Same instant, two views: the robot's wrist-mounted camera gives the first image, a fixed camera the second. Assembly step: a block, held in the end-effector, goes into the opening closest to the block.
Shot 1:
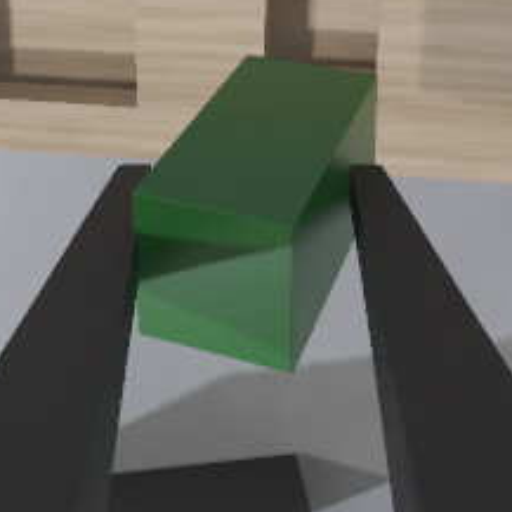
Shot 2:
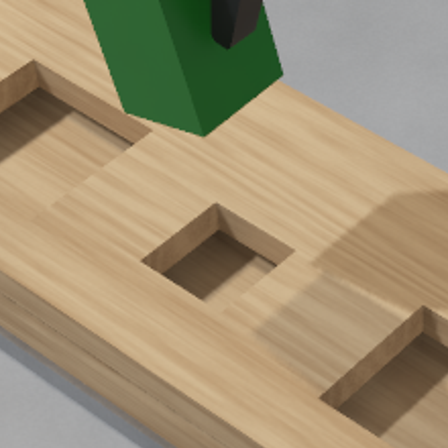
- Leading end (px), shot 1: (311, 124)
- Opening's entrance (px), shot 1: (321, 30)
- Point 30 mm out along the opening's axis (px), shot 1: (312, 115)
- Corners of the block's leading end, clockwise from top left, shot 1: (248, 53), (378, 74), (374, 195), (248, 170)
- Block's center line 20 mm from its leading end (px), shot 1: (262, 202)
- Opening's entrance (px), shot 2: (218, 255)
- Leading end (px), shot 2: (204, 95)
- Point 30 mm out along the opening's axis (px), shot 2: (202, 120)
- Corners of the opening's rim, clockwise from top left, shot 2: (139, 261), (215, 202), (296, 250), (220, 312)
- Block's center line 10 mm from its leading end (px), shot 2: (185, 39)
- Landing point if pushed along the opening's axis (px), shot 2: (221, 252)
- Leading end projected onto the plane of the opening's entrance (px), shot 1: (321, 25)

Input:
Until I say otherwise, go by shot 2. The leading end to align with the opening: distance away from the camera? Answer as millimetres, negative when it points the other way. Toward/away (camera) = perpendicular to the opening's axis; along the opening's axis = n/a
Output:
-0.6

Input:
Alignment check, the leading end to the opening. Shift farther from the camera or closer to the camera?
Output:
Closer

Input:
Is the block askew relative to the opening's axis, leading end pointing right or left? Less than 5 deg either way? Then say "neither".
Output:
Right

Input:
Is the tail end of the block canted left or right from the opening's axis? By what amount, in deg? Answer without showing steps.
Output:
10 deg left

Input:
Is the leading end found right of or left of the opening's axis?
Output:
Right

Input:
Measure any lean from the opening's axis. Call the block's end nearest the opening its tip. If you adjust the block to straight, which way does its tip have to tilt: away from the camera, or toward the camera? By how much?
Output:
Away from the camera, 10 degrees

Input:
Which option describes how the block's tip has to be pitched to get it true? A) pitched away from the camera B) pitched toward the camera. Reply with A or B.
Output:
A

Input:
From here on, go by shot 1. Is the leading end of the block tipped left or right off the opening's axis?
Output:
Right
